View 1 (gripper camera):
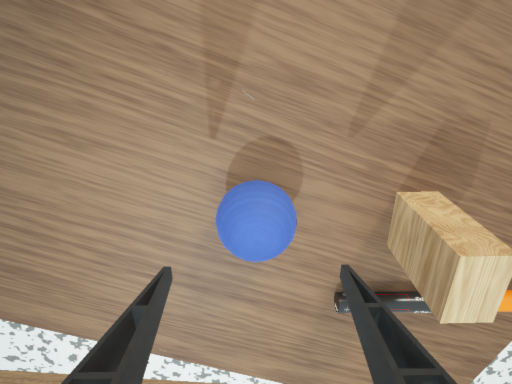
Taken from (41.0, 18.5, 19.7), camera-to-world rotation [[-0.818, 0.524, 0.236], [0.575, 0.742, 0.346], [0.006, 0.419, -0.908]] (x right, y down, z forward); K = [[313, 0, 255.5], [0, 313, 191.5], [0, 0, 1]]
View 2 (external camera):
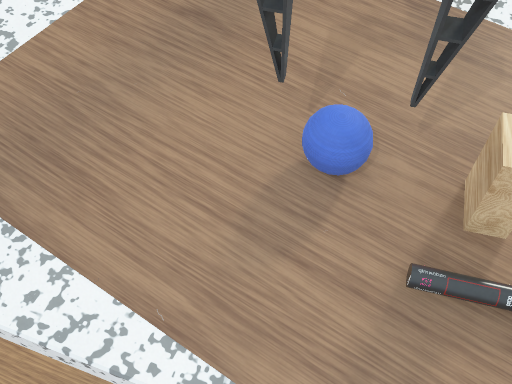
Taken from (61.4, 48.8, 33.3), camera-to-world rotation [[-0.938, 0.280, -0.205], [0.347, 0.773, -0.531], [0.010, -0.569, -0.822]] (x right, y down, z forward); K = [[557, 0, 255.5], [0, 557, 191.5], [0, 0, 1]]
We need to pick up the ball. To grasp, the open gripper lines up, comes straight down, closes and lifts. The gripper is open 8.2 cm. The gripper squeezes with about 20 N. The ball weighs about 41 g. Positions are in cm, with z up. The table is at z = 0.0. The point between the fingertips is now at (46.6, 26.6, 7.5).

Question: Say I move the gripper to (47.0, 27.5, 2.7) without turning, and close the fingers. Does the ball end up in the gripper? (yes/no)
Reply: yes

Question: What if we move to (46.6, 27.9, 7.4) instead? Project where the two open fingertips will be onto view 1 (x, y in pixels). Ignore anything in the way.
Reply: (190, 287) and (353, 285)

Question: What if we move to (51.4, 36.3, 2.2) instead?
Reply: (224, 337) and (329, 336)
